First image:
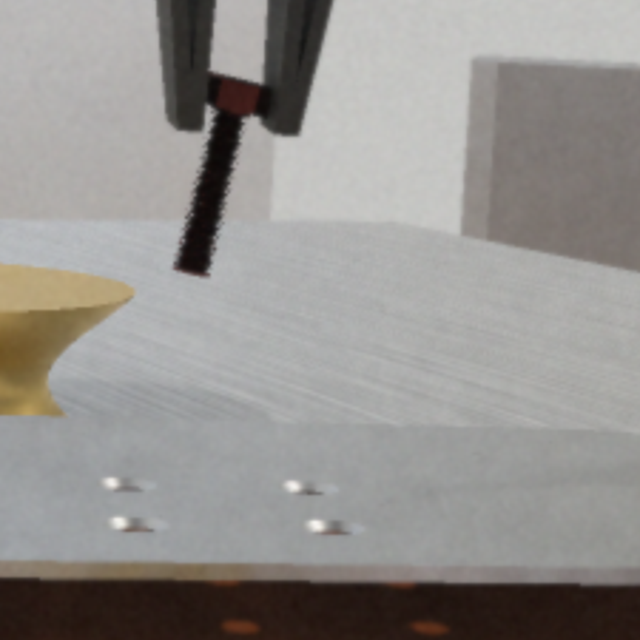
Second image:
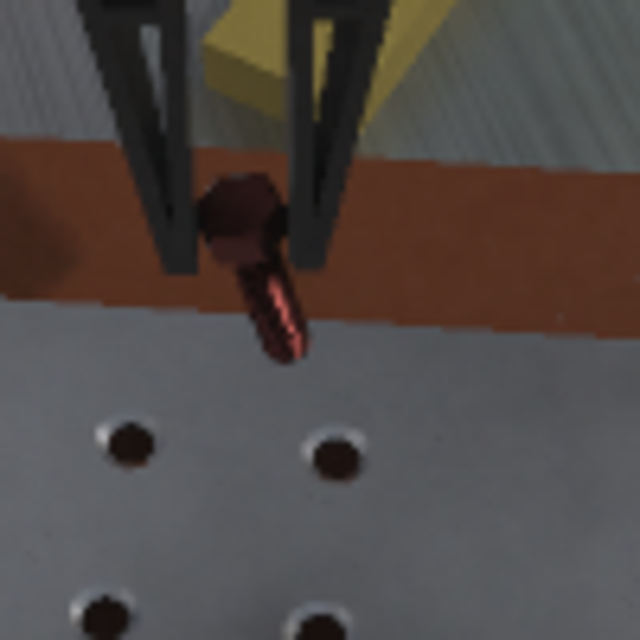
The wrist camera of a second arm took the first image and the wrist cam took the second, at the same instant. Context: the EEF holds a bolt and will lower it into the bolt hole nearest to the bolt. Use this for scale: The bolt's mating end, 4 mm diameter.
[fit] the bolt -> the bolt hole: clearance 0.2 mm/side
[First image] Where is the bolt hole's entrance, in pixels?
x=136, y=524
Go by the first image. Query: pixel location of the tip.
x=190, y=273
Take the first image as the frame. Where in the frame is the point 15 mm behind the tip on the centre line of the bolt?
x=228, y=120
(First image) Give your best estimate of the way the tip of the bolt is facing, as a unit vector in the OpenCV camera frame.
[-0.24, 0.97, 0.02]
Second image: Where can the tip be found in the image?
x=287, y=344
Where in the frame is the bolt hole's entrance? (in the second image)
x=336, y=454
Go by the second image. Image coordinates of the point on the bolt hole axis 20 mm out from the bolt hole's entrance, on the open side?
x=341, y=331
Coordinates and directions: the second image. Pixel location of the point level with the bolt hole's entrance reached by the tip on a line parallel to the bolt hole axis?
x=286, y=488
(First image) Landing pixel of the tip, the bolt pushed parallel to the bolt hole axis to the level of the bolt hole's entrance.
x=177, y=515
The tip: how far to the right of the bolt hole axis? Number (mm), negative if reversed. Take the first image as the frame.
4
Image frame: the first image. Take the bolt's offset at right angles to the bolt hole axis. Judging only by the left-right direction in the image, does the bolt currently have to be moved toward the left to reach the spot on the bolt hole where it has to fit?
Yes
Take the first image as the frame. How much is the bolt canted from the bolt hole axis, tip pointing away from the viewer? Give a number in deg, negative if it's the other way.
-2.3
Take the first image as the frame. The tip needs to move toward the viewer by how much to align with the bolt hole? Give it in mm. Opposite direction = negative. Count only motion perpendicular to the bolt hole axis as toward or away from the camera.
4
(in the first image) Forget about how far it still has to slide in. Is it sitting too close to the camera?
No
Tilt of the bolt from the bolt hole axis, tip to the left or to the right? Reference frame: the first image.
Left
